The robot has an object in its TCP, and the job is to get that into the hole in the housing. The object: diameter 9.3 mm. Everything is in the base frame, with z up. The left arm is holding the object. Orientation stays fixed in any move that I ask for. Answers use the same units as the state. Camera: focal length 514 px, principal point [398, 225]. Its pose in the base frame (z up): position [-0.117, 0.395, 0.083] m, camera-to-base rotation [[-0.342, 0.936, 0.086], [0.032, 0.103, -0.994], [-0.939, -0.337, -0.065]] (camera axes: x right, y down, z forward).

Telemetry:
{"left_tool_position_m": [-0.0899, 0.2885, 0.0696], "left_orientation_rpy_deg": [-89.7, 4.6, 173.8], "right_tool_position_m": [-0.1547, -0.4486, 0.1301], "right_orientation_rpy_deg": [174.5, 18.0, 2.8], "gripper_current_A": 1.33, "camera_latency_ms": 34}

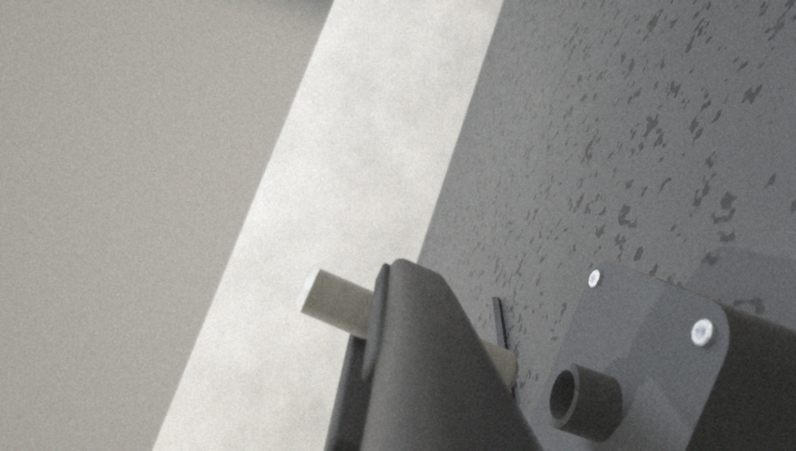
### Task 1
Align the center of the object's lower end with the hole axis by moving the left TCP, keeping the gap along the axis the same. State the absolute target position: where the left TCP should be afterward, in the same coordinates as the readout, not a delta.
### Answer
[-0.0895, 0.2876, 0.0696]
